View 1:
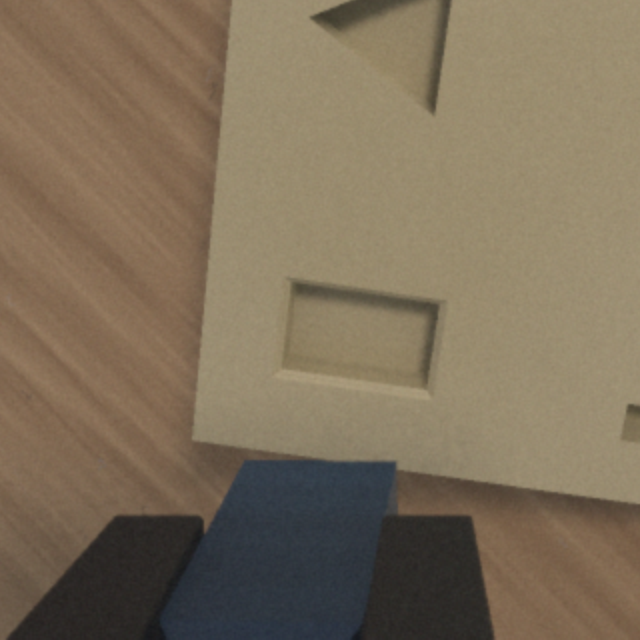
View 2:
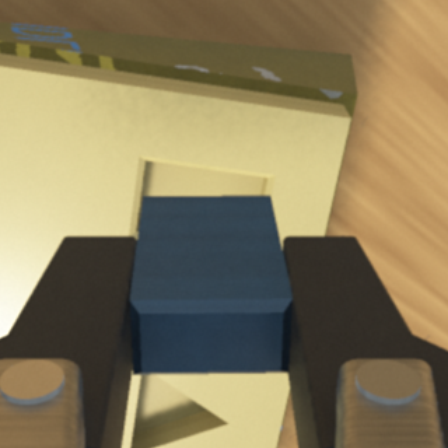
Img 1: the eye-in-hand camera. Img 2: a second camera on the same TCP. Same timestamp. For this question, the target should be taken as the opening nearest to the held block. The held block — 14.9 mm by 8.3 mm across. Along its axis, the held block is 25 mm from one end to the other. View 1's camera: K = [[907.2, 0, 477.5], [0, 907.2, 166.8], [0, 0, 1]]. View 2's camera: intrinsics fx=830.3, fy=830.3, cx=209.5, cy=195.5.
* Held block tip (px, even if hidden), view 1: (323,494)
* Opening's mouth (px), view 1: (358,339)
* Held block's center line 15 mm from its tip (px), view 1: (290,591)
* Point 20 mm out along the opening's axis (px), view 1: (331,423)
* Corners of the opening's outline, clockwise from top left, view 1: (289,284), (439,306), (426,393), (279,372)
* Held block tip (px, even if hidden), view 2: (206,224)
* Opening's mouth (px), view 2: (201,207)
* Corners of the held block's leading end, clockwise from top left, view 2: (151,200), (262,199), (260,247), (153,248)
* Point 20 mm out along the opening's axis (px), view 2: (200,269)
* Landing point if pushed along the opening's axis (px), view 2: (206,163)
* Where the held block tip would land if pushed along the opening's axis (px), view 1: (354,391)

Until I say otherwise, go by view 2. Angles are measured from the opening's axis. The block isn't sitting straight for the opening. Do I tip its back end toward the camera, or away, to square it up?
Toward

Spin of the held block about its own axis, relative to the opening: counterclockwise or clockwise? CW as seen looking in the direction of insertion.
Counterclockwise

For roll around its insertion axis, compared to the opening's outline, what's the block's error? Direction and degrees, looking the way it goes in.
Counterclockwise 9°

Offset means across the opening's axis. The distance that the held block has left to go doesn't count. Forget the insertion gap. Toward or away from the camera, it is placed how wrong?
Too much toward the camera

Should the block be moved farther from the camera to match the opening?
Yes

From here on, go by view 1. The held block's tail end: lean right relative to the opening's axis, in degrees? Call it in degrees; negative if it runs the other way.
-1
